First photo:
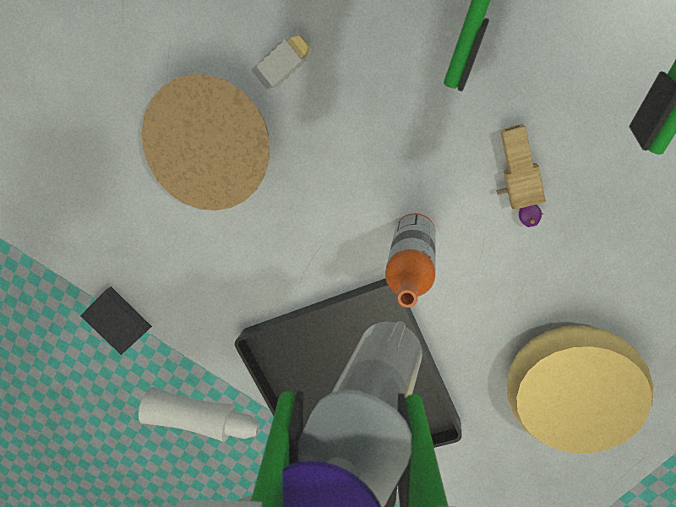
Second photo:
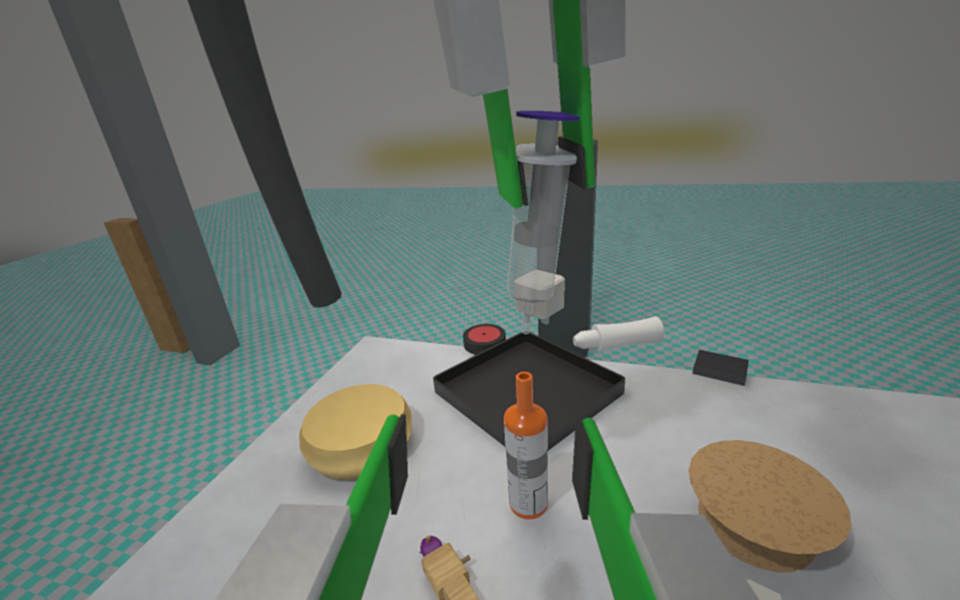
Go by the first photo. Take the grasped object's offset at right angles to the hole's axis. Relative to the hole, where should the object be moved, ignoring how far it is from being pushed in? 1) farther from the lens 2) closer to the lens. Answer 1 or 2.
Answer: 1
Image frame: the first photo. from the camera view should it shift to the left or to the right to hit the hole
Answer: to the right
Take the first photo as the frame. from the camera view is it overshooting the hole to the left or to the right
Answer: to the left
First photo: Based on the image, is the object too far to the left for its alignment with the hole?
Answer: Yes
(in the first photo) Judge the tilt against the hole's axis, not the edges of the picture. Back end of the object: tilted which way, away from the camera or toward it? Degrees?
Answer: Toward the camera, 4°
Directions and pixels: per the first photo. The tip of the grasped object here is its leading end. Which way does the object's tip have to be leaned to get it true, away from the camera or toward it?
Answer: Toward
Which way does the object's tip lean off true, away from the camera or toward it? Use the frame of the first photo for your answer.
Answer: Away
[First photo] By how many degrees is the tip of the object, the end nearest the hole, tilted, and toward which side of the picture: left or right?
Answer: 6° to the right
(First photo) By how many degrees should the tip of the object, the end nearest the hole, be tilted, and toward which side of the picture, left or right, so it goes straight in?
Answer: 6° to the left
